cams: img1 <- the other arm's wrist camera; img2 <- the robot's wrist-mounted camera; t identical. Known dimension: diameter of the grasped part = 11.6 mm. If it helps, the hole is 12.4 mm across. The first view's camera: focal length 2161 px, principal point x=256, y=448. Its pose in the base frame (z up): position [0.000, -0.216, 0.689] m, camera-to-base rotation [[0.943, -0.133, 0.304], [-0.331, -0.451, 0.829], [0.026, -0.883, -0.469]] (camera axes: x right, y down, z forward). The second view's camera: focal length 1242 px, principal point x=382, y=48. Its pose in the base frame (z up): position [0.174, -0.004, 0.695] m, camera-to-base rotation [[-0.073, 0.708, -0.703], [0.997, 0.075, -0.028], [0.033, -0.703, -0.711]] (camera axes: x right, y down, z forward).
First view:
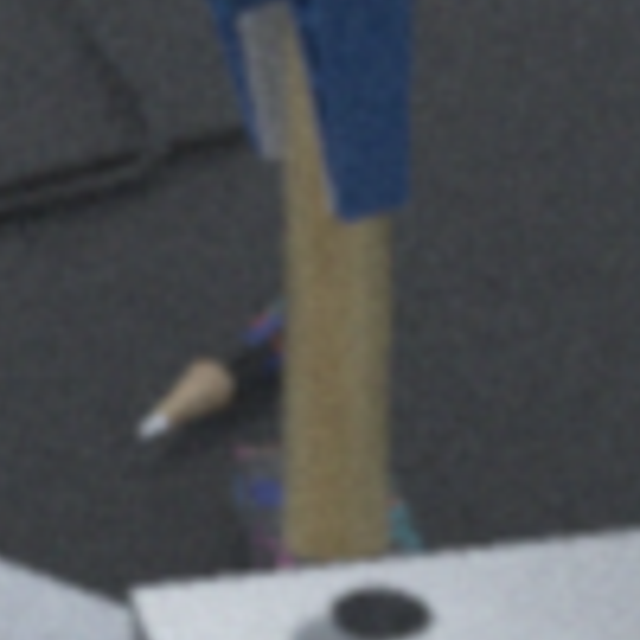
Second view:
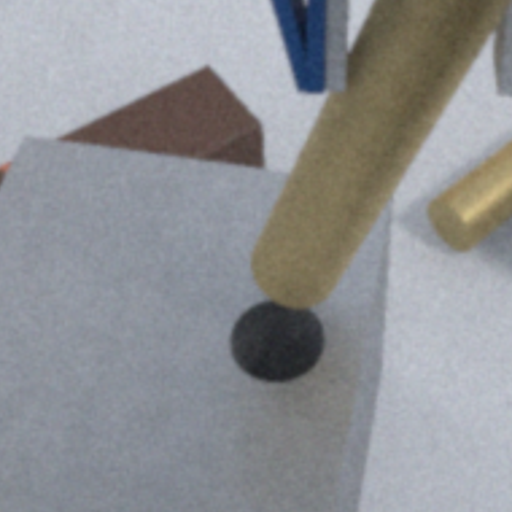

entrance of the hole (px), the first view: x=381, y=613
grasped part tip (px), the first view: x=336, y=547
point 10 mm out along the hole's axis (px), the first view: x=385, y=540
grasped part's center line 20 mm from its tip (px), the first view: x=337, y=375
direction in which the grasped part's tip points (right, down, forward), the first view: [0.00, 0.98, 0.19]
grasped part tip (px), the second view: x=294, y=266
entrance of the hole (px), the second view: x=277, y=339
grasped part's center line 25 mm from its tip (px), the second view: x=352, y=162
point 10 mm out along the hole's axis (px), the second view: x=275, y=296
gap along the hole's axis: 9.0 mm
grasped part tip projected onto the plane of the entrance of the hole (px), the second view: x=296, y=305
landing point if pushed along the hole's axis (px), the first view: x=333, y=613

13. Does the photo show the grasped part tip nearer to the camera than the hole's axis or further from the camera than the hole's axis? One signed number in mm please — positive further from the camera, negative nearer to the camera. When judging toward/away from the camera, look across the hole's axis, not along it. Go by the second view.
5.0

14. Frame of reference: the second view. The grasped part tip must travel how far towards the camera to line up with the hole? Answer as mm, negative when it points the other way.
5.0

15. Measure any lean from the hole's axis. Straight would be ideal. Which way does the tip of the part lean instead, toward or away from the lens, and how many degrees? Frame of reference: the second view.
Away from the lens, 7°

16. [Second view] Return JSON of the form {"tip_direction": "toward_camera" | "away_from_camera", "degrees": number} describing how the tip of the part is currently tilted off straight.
{"tip_direction": "away_from_camera", "degrees": 7}

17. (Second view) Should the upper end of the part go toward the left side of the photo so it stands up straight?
Yes
